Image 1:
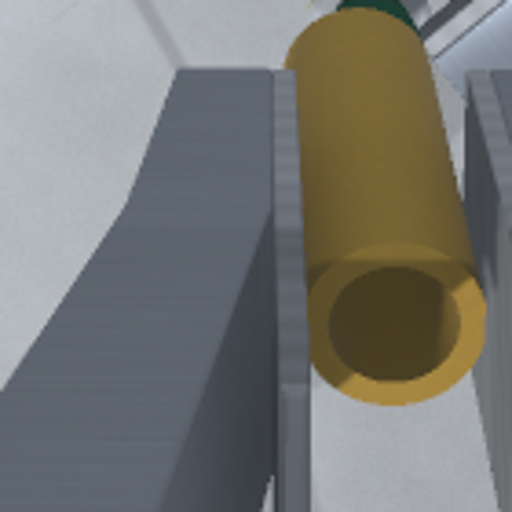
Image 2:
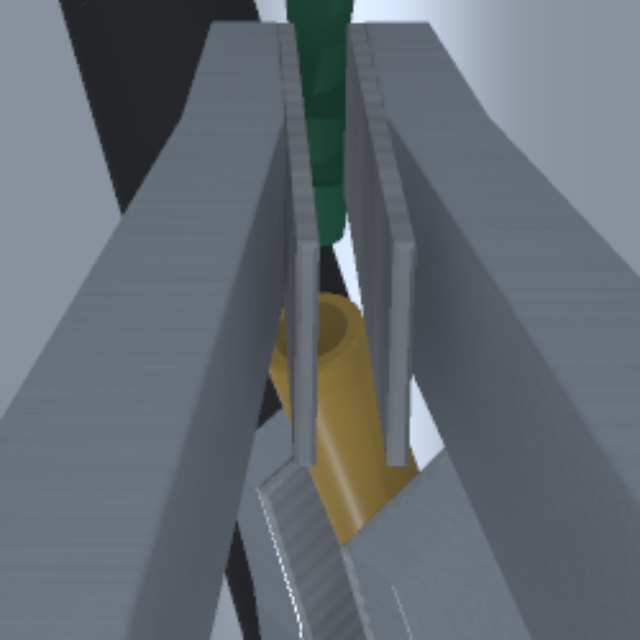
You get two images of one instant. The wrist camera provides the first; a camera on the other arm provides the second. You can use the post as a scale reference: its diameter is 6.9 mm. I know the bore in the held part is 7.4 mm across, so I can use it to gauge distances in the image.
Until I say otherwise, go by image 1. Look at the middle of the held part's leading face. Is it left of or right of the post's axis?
left

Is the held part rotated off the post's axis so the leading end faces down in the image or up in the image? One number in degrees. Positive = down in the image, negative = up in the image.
-21

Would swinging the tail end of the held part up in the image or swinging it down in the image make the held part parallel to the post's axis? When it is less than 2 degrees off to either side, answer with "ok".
up

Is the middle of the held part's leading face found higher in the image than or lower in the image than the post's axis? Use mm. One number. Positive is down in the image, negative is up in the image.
+1.1

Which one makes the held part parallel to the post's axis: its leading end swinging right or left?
right

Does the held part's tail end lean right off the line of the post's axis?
yes
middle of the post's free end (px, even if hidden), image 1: [375, 47]
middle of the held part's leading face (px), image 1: [356, 74]
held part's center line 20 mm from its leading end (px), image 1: [377, 214]
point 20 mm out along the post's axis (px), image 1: [380, 67]
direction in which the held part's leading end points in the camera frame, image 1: [-0.01, -0.31, 0.95]
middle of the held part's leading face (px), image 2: [310, 330]
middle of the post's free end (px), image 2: [314, 231]
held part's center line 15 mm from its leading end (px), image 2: [353, 439]
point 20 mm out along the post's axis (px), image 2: [310, 419]
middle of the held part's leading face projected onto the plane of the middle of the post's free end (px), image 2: [312, 221]
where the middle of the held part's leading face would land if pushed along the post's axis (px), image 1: [355, 63]
